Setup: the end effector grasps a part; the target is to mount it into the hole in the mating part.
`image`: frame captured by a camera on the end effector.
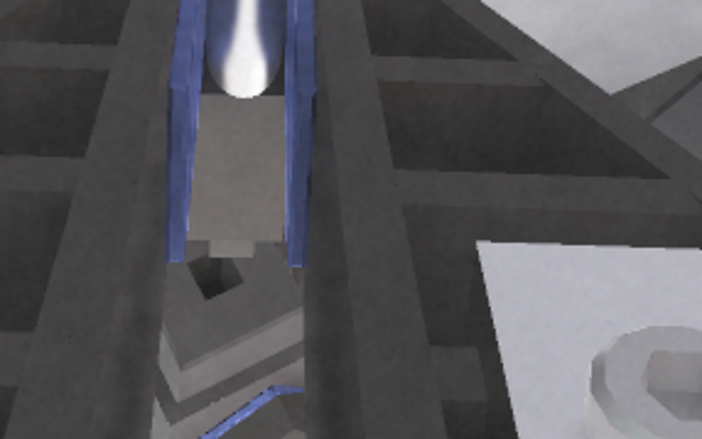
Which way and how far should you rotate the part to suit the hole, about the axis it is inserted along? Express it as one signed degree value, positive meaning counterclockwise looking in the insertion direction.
+28°

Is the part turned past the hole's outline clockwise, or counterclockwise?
clockwise

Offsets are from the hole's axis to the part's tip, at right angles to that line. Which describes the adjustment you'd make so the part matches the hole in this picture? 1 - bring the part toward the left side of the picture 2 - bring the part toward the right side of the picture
1

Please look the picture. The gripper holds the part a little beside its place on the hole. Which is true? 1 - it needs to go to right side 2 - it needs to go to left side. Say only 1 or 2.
2

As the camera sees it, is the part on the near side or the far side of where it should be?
the near side

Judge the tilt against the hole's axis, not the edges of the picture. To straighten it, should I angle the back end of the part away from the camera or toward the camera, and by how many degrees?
Toward the camera, 2 degrees

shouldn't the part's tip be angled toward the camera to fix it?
no

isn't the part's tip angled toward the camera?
yes

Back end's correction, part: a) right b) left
a
